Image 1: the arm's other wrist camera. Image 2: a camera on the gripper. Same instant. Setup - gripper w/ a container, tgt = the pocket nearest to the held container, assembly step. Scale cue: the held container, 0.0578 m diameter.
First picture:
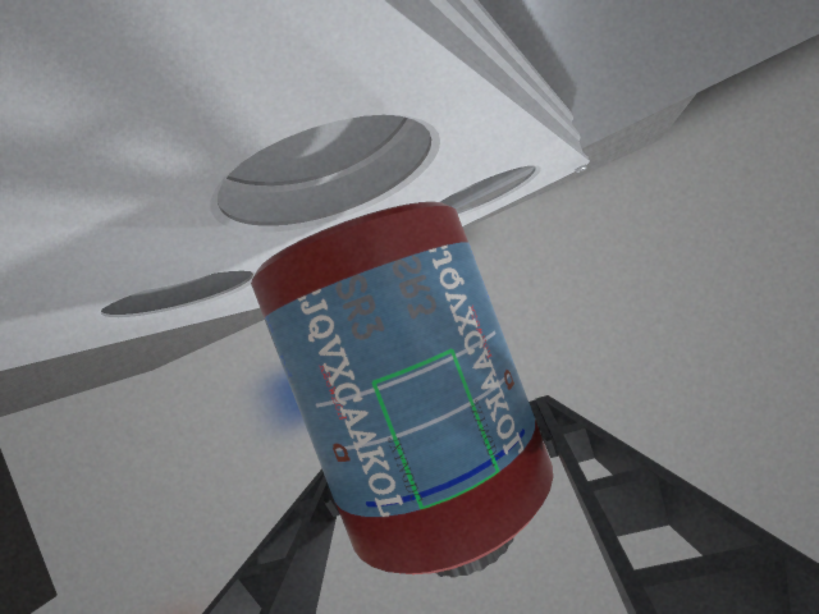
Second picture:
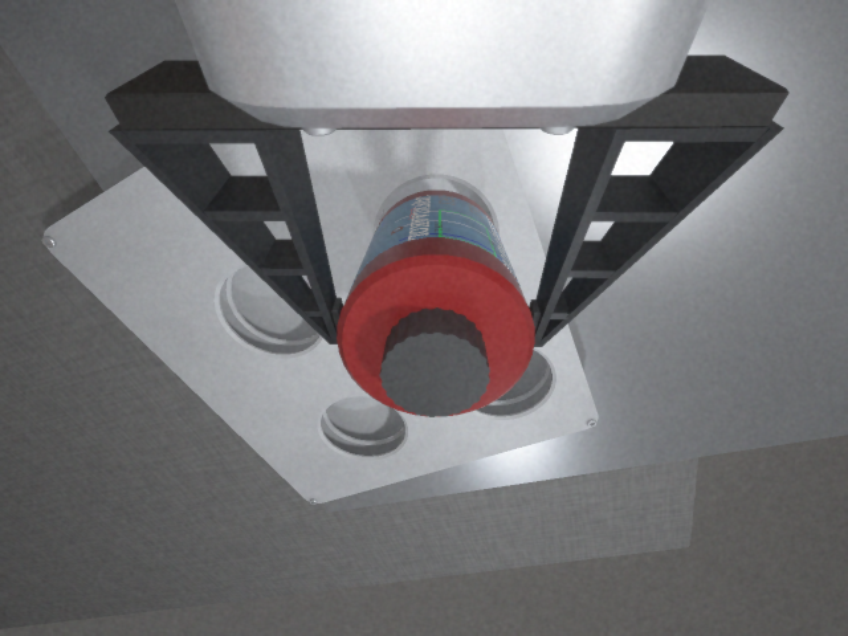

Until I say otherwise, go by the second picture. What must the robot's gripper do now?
It's lined up and straight, so slide it straight in.
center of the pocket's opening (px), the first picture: (333, 186)
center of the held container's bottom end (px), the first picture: (355, 245)
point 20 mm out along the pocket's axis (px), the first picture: (358, 254)
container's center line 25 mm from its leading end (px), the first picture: (387, 329)
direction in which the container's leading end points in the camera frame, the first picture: [-0.36, -0.93, -0.01]
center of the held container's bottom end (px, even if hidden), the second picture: (435, 253)
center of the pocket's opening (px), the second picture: (435, 240)
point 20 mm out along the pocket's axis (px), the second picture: (435, 255)
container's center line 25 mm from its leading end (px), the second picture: (435, 277)
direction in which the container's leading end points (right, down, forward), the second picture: [0.03, -0.52, 0.85]
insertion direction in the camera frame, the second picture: [0.03, -0.52, 0.85]
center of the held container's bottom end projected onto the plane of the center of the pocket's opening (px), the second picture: (435, 240)
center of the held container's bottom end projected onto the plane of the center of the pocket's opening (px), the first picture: (333, 186)
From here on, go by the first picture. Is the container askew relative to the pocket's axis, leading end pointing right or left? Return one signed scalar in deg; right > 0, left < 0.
0
